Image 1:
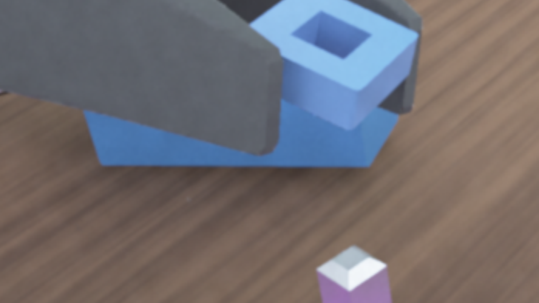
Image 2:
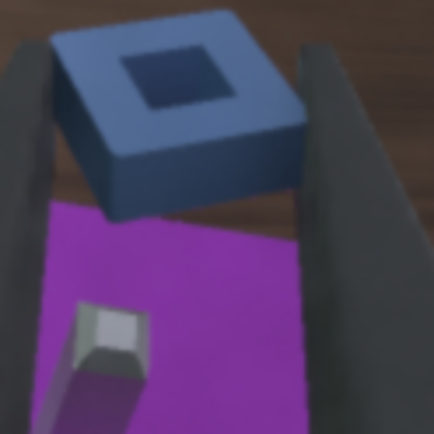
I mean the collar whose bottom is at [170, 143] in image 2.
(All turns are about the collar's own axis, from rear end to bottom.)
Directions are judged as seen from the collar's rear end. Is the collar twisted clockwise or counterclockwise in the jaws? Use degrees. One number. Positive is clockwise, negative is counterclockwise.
-22
